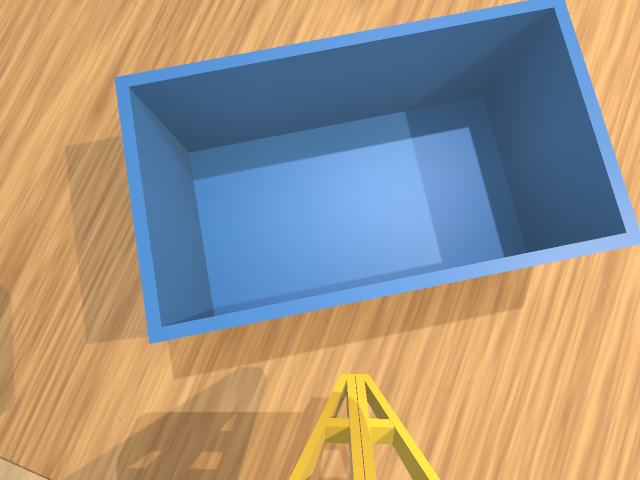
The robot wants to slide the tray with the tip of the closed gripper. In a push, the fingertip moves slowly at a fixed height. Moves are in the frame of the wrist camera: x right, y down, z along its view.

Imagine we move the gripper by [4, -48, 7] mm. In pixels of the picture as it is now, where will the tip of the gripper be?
[365, 219]

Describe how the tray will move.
It slides along with almost no turn.

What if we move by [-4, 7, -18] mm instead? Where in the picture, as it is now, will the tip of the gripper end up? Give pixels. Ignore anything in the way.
[345, 434]

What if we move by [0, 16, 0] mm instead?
[354, 433]

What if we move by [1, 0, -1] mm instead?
[359, 382]

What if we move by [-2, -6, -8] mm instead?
[348, 369]
